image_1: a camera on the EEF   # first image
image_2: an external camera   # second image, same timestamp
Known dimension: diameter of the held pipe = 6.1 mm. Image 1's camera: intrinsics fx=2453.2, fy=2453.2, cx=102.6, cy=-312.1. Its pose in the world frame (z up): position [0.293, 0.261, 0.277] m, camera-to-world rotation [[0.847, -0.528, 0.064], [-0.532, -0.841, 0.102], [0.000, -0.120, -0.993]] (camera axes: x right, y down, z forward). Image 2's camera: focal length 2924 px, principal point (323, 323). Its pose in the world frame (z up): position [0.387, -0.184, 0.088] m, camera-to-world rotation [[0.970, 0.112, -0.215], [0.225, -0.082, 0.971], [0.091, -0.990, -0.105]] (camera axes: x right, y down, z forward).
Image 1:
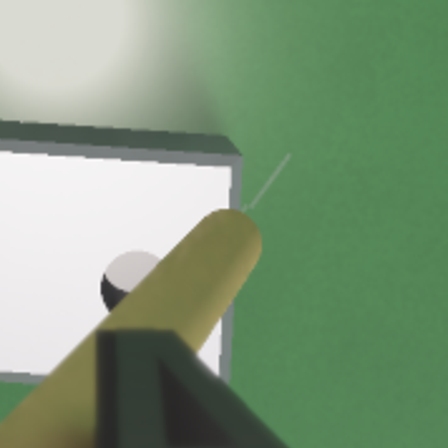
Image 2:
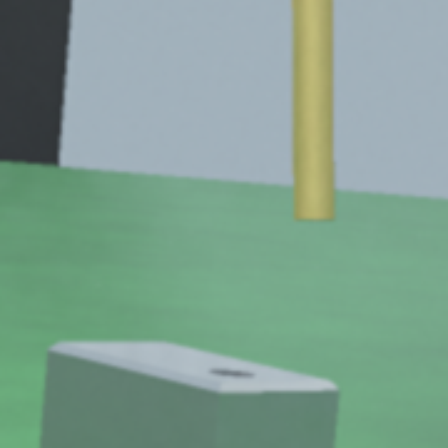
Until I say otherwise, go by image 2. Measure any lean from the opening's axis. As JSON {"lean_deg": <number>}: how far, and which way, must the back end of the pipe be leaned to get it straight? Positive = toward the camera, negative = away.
{"lean_deg": 5}
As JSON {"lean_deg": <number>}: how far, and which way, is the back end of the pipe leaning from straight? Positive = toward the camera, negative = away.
{"lean_deg": -5}
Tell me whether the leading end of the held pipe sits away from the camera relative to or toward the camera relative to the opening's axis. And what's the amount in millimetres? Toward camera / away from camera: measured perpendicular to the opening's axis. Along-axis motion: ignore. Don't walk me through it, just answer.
toward, 0.7 mm
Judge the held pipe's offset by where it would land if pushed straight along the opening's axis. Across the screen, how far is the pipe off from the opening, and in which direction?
10.1 mm to the right
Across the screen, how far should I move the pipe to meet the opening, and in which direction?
10.1 mm to the left
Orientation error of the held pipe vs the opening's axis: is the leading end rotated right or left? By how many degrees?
right, 6 degrees
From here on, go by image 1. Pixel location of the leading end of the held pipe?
(227, 243)
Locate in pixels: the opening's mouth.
(137, 288)
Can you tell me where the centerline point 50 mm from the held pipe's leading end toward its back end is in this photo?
(163, 322)
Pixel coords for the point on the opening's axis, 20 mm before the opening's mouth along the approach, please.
(140, 315)
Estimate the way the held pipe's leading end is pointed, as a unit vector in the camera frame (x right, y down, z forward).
[0.14, 0.12, 0.98]
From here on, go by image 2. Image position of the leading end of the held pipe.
(313, 219)
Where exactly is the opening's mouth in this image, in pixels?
(231, 373)
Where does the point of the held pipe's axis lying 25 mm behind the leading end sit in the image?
(312, 50)
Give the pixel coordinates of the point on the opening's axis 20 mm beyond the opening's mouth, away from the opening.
(243, 239)
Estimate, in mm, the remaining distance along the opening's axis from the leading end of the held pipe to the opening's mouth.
23.9 mm
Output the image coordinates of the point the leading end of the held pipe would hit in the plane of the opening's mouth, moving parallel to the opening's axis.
(299, 379)
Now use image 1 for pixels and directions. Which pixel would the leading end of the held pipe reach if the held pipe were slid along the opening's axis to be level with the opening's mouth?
(214, 217)
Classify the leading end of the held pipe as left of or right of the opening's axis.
right
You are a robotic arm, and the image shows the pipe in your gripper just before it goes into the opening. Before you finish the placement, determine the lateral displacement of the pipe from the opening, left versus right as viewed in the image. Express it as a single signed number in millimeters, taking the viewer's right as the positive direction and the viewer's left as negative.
+7.6 mm
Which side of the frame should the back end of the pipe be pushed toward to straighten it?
Right
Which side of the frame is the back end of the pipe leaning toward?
Left
